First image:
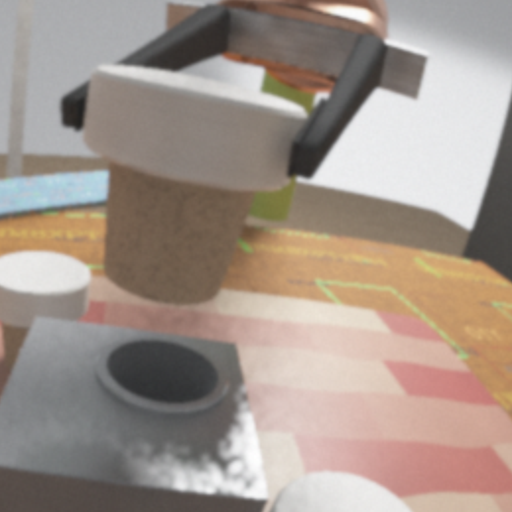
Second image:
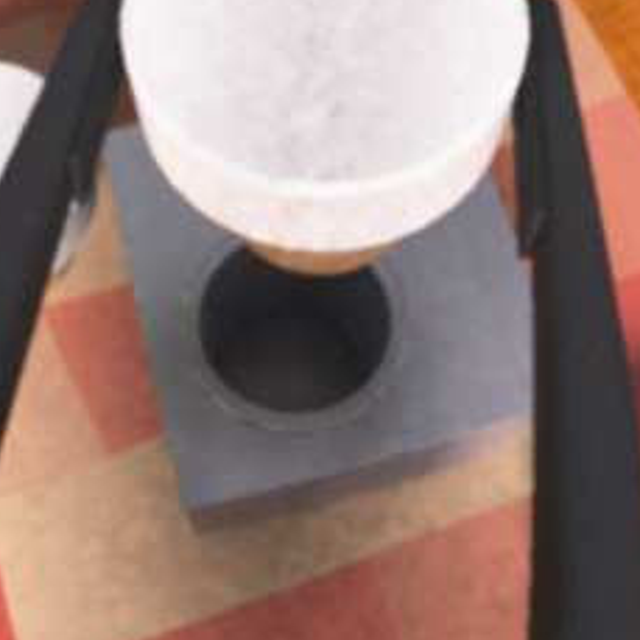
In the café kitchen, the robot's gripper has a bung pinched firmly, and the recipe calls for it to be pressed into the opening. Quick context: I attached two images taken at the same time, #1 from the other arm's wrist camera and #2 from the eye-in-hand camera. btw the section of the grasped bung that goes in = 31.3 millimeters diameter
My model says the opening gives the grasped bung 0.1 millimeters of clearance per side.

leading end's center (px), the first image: [162, 275]
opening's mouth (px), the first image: [163, 368]
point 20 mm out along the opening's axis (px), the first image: [175, 304]
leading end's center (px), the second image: [320, 182]
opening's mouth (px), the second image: [295, 319]
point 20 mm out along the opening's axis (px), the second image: [300, 282]
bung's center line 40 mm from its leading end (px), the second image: [324, 27]
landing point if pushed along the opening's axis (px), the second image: [309, 257]
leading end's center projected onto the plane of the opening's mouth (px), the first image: [143, 386]
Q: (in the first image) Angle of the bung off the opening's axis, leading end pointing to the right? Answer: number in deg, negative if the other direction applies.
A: -2.3
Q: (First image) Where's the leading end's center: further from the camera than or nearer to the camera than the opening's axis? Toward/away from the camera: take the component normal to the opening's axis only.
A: nearer
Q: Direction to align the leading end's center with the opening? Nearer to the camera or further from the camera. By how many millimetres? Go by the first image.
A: further, 10.2 mm
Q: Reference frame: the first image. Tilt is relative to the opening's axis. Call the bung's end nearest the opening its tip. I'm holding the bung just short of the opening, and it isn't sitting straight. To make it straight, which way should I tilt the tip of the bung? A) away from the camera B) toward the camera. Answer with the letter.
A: B
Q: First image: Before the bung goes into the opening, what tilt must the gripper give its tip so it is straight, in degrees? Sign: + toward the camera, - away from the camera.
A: +2.3°
